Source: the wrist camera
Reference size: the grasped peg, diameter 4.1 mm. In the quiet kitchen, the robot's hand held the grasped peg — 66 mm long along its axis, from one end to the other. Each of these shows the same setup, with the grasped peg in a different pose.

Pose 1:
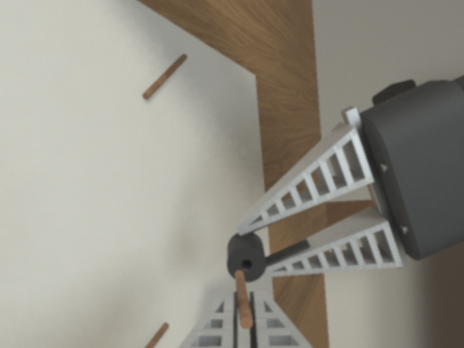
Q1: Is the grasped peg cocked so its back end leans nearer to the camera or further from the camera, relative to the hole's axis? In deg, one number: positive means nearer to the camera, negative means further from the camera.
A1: 13.5
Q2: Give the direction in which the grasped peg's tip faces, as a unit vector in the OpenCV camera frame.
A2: [-0.10, -0.13, 0.99]
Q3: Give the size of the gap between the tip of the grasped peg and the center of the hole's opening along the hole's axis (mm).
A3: 11.3 mm

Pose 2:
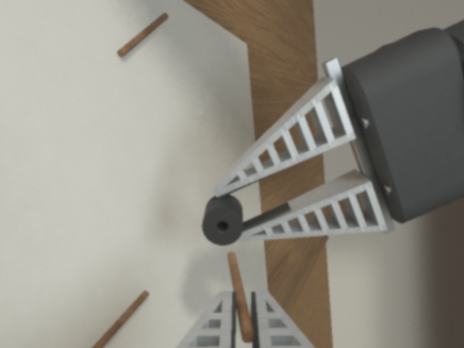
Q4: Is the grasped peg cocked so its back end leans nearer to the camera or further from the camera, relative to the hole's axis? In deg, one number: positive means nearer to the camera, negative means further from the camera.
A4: 3.4
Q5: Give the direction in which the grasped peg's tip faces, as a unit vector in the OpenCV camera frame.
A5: [-0.16, -0.34, 0.93]
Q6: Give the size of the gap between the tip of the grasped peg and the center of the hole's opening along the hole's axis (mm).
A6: 10.8 mm

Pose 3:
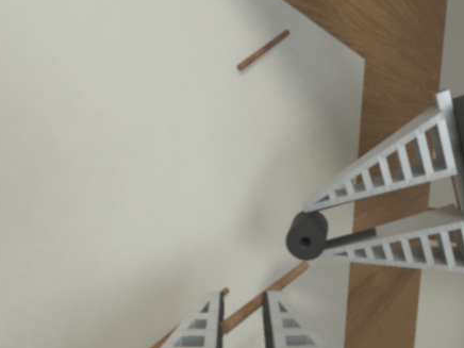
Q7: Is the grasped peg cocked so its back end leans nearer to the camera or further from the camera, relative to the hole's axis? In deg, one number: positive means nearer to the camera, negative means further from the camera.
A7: 1.8
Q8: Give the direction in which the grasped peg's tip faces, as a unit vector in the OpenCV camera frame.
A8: [0.48, -0.24, 0.84]
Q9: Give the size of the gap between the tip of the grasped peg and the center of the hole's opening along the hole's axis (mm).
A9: 17.2 mm

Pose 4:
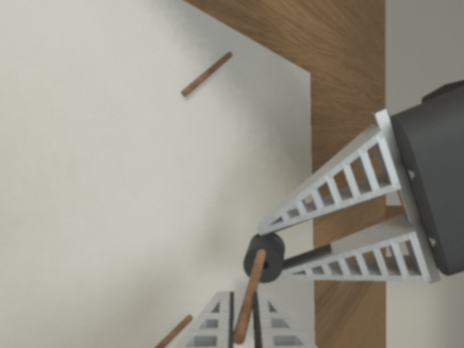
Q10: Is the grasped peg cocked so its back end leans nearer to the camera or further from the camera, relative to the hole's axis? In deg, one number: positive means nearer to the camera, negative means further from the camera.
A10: 0.0
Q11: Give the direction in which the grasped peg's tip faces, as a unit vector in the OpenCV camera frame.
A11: [0.10, -0.36, 0.93]
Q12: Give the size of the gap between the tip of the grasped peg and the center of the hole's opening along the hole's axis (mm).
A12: 8.7 mm

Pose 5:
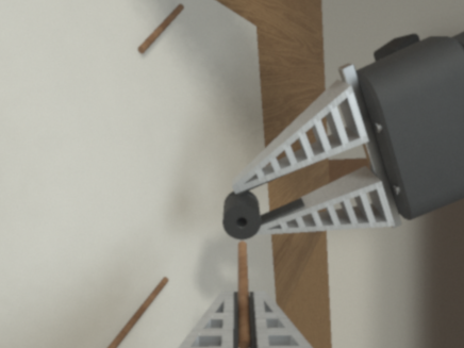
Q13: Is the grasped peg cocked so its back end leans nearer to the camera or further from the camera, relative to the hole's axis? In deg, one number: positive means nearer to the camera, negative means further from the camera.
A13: 0.0
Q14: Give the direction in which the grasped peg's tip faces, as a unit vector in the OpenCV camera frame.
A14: [-0.06, -0.46, 0.89]
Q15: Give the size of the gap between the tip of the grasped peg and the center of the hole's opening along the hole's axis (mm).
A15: 23.7 mm

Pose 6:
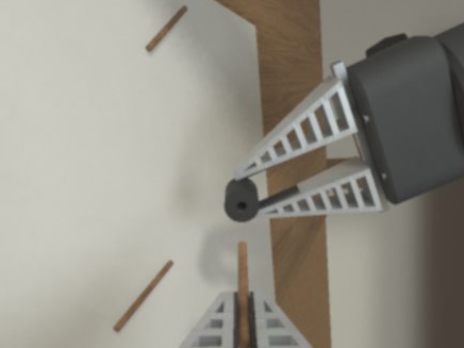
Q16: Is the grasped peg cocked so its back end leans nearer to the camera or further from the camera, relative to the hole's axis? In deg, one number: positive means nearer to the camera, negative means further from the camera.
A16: 0.0
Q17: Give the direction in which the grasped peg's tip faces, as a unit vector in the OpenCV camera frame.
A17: [-0.06, -0.46, 0.89]
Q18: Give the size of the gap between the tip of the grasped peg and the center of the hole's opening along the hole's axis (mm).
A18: 44.9 mm

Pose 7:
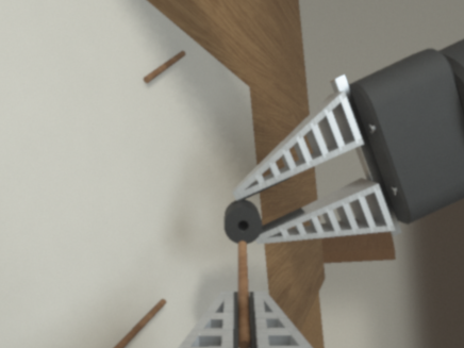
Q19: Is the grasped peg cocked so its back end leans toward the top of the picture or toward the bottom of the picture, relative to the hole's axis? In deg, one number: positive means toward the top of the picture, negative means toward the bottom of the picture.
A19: -11.7
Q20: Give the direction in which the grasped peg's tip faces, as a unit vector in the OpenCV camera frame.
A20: [-0.06, -0.46, 0.89]
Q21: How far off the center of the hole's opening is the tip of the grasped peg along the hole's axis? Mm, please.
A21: Can't tell exactly when looking along the axis: about 12 to 33 mm. A look from the side would settle it.

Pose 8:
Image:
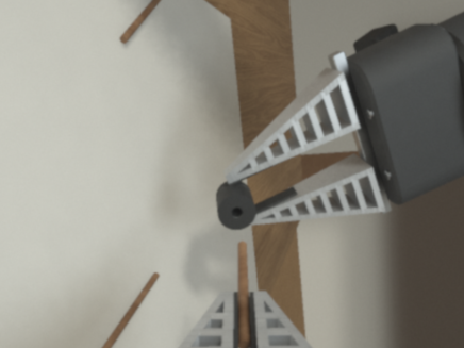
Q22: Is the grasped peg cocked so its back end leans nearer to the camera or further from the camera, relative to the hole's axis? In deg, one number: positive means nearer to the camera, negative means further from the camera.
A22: 1.1
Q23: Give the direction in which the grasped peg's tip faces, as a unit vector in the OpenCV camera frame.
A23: [-0.06, -0.46, 0.89]
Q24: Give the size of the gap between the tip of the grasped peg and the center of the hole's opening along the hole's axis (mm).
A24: 25.3 mm
